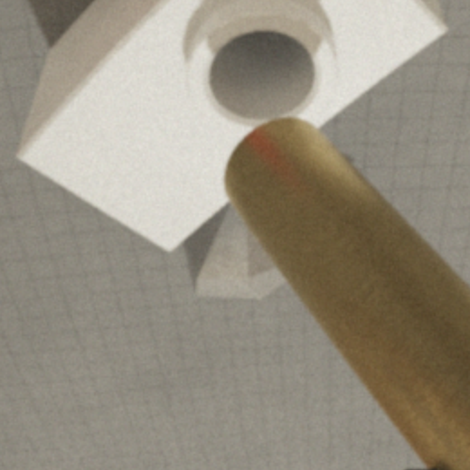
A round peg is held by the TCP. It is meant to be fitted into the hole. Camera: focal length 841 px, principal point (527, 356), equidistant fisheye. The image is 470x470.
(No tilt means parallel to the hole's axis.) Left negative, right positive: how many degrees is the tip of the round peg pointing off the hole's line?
-21.7°
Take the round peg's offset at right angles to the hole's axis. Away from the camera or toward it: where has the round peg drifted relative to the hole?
Away from it
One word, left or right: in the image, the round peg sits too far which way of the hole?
right
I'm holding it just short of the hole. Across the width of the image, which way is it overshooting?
To the right.
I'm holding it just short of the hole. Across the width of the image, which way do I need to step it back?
To the left.
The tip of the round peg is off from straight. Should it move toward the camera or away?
toward
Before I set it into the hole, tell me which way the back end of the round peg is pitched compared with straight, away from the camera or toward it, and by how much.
Toward the camera by 6.2°
